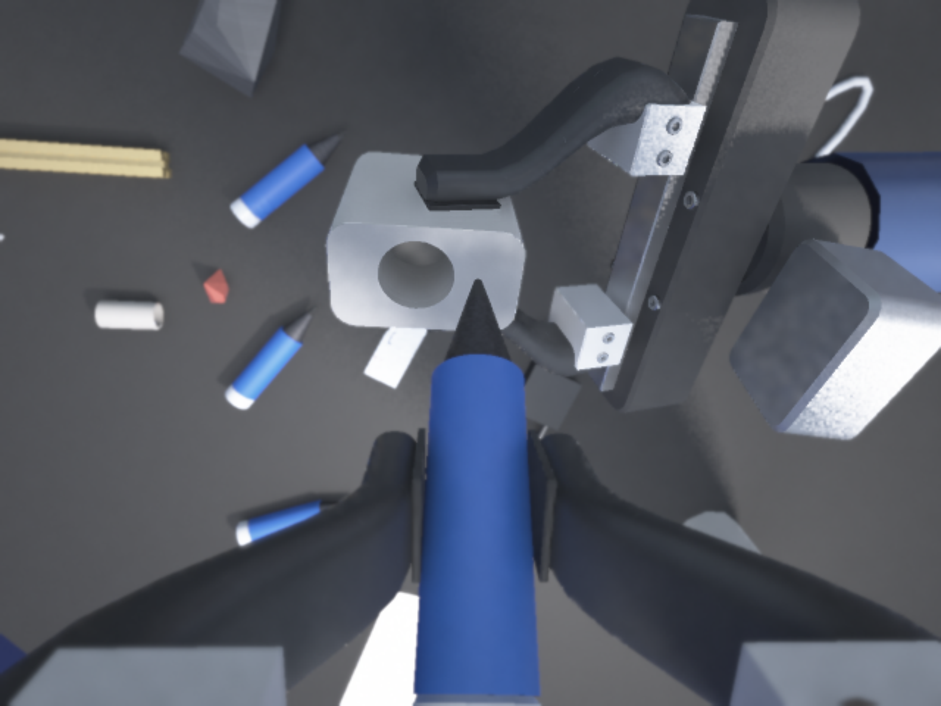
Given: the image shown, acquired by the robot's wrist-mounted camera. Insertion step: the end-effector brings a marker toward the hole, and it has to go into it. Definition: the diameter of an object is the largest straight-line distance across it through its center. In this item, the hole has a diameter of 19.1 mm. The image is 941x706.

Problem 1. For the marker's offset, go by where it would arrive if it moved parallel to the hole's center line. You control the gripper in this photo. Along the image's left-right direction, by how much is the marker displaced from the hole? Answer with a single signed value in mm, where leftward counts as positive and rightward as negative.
-14.7 mm

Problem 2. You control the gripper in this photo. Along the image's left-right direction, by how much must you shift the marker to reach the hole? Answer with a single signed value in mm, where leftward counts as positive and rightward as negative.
+14.7 mm

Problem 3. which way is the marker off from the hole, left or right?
right

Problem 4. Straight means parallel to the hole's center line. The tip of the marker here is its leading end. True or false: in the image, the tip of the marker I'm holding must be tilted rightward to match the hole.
False

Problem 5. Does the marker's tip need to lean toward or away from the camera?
It needs to lean away from the camera.

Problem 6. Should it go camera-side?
No.

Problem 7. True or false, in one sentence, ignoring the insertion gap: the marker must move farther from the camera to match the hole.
True, it must move farther from the camera.

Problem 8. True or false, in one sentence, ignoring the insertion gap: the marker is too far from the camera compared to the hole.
False, it is not too far from the camera.
